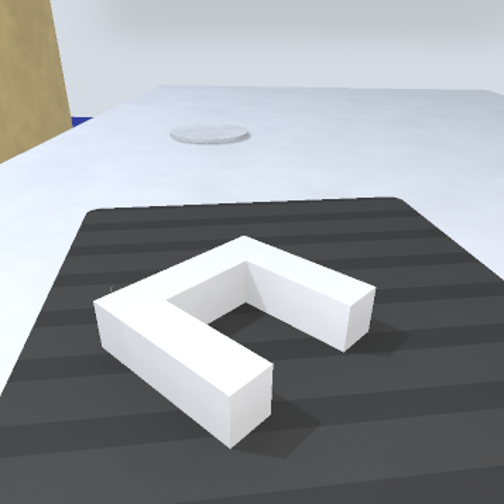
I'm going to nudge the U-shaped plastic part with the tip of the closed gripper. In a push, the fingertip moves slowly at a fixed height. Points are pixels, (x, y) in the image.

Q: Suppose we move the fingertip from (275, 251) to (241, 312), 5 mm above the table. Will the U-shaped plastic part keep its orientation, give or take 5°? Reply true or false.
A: true
